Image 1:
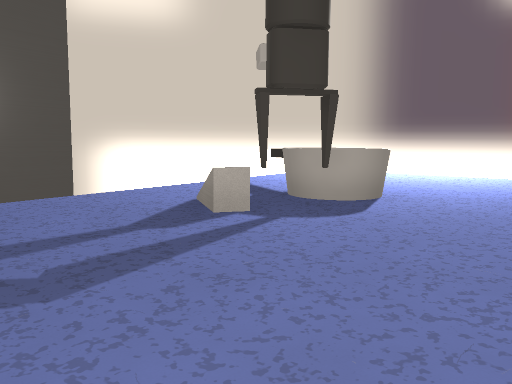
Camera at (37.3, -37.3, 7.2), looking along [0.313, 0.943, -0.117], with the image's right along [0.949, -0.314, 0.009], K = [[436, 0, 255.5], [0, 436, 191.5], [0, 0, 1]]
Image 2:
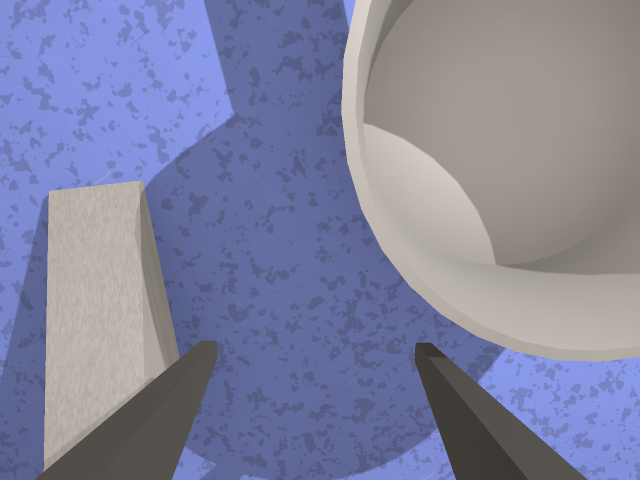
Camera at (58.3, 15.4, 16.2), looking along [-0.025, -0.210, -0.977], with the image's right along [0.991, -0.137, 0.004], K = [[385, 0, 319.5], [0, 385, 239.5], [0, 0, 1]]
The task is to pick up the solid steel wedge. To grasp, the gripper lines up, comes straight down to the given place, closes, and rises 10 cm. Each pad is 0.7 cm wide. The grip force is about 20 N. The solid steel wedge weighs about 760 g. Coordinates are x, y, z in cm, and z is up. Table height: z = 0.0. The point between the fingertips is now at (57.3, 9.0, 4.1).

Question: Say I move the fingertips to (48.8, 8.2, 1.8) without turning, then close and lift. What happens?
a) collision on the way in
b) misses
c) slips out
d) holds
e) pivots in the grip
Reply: d

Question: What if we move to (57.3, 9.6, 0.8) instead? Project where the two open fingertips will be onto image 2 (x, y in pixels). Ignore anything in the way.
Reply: (232, 297) and (393, 298)

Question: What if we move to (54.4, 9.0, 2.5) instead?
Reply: (154, 338) and (330, 339)

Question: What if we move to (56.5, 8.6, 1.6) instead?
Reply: (215, 328) and (381, 330)

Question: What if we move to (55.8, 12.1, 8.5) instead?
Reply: (68, 325) and (383, 329)
